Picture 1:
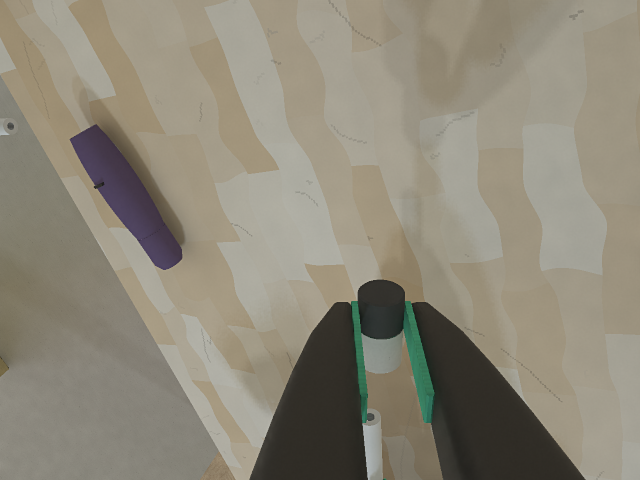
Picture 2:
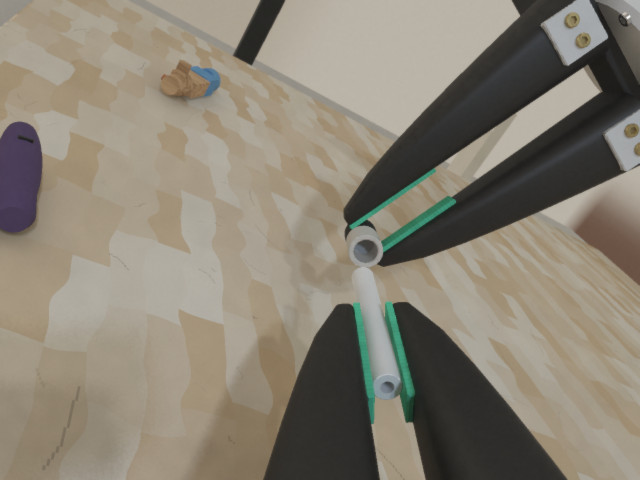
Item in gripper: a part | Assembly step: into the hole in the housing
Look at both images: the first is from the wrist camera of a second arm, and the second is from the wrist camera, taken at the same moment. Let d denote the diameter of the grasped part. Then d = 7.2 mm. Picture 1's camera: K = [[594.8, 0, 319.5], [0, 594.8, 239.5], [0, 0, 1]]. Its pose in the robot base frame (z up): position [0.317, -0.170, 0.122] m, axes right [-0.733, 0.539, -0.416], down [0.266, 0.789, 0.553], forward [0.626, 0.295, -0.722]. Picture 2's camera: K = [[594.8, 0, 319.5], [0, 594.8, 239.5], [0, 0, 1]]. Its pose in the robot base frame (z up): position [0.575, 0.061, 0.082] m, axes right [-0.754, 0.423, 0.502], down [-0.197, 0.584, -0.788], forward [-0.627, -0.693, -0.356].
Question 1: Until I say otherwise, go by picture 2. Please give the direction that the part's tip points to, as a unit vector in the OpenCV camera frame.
[-0.03, -0.36, 0.93]
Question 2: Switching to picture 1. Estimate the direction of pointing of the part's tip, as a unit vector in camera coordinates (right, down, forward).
[-0.08, -0.85, -0.52]
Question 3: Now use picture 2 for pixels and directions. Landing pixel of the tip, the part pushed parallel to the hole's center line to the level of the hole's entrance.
(356, 251)
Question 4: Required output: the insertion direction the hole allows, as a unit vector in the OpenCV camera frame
[-0.02, -0.30, 0.96]
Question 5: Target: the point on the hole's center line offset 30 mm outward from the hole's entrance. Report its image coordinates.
(375, 281)
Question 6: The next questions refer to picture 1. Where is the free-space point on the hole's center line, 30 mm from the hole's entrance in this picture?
(376, 432)
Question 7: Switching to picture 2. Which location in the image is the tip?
(362, 277)
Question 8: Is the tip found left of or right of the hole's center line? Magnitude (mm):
3.5 mm left
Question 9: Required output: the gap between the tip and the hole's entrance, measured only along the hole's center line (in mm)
26.3
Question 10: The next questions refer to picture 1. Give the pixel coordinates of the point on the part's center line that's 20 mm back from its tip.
(371, 458)
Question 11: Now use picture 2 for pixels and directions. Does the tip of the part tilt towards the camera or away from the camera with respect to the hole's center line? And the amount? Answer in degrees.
4° towards
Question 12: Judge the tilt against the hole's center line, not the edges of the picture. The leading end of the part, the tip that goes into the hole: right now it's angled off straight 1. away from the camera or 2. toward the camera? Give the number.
2
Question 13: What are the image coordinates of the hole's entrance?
(365, 251)
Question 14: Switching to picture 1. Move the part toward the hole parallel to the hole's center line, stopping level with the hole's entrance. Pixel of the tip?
(371, 352)
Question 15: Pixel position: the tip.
(369, 416)
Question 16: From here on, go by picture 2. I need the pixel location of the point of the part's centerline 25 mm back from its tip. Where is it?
(370, 313)
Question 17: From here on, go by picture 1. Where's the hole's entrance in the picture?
(379, 359)
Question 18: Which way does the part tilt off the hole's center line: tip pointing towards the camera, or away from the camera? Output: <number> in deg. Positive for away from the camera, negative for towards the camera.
-2
